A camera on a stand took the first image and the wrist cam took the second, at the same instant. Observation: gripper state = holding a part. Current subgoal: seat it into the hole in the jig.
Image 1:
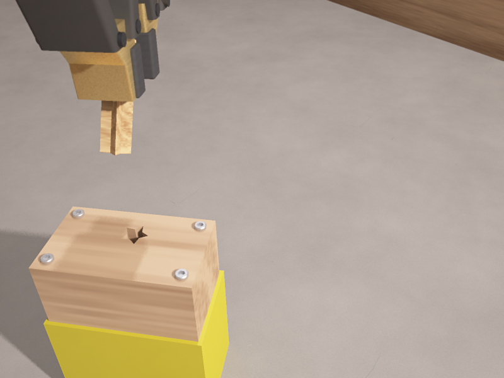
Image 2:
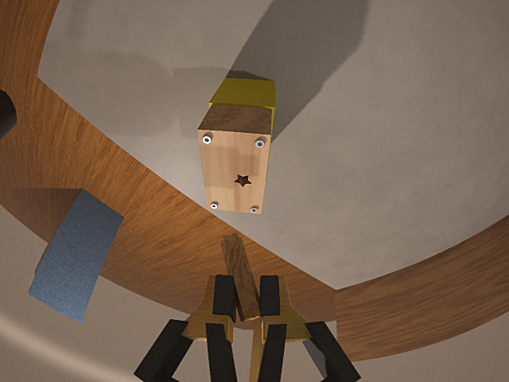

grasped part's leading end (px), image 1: [115, 152]
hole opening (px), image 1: [134, 234]
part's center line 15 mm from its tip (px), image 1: [117, 113]
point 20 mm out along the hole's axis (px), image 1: [127, 197]
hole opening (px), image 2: [242, 180]
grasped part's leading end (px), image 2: [230, 238]
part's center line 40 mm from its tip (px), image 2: [251, 313]
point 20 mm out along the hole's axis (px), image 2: [238, 204]
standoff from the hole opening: 43.2 mm
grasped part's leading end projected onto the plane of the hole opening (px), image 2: [240, 180]
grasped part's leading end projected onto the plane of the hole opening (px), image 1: [133, 236]
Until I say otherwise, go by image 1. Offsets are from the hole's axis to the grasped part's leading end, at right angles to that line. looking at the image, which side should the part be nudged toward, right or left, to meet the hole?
right
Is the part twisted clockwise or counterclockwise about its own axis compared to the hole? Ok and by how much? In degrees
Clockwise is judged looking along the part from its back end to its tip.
counterclockwise, 3°
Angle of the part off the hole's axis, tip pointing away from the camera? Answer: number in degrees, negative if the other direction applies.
-17
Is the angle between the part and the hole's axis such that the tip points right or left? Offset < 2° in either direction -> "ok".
left
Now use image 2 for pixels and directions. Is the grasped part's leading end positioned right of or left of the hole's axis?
left
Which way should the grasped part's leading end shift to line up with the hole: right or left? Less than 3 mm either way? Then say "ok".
ok
